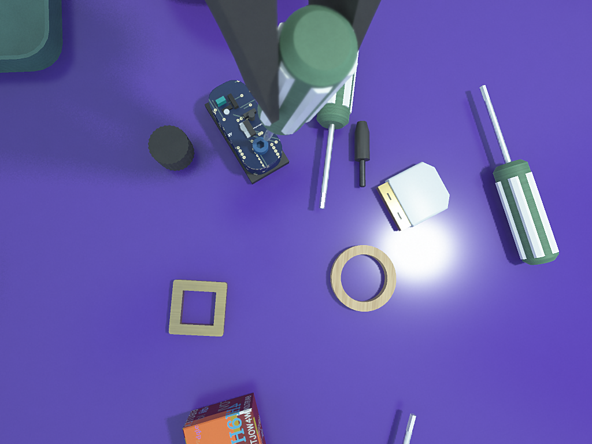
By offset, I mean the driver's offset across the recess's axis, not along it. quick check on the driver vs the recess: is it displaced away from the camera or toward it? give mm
away from the camera, 1.6 mm
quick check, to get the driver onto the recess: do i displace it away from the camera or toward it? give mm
toward the camera, 1.6 mm
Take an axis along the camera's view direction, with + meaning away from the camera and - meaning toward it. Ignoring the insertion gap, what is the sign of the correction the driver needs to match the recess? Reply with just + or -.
-
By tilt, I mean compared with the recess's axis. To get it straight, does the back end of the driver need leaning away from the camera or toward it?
Away from the camera
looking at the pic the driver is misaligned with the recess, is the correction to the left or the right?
to the left
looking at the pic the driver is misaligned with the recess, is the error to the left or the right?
to the right
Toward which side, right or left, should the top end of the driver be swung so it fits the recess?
left
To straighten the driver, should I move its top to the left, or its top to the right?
Top to the left
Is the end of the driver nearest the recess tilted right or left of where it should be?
left
